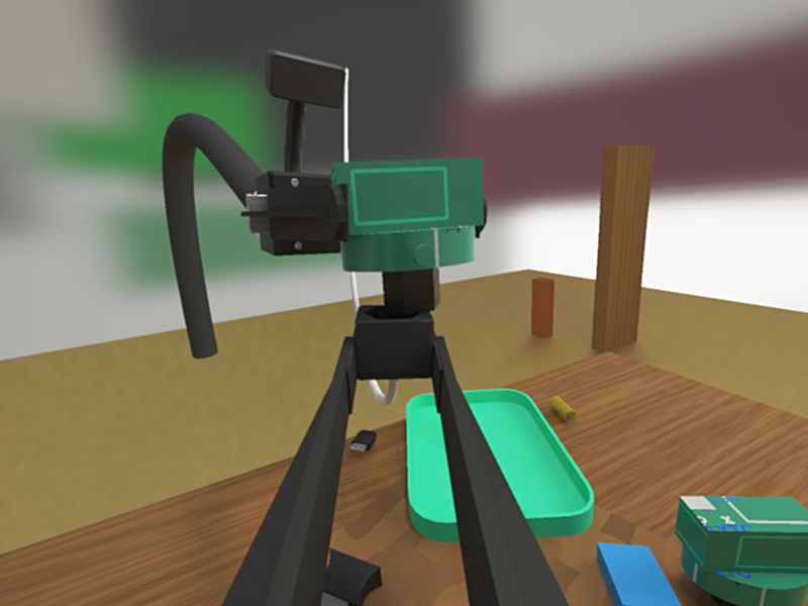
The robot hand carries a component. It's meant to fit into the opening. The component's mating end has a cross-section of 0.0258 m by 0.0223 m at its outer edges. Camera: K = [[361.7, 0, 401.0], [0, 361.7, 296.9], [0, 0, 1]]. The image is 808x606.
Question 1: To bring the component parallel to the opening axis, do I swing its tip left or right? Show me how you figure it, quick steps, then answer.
Tip at (413, 307)
50 mm back along its center line: (406, 189)
If it were straight, that would be at (413, 189)
The difference has a component of 7.1 px left
At about 2.42 px/mm, that's 7.1 / 2.42 = 2.9 mm
Its back end leans asin(2.9 / 50) = 3° that way, so its tip points right
Answer: Left
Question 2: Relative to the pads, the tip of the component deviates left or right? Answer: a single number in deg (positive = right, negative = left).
3
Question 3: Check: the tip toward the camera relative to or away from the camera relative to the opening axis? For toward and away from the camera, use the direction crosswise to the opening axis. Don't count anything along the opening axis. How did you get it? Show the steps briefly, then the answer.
Tip at (413, 307), opening at (393, 312)
Gap along the axis ≈ 0.8 mm
Pushed straight in, it lands at (413, 308)
Its miss has a component of 3.0 px away from the camera
Scale that way ≈ 0.58 px/mm
Offset = 3.0 / 0.58 = 5.2 mm
Answer: Away
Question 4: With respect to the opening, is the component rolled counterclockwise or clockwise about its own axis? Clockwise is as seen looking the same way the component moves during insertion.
Counterclockwise
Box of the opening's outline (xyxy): [364, 305, 422, 319]
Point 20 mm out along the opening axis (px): (393, 265)
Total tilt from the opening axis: 3°
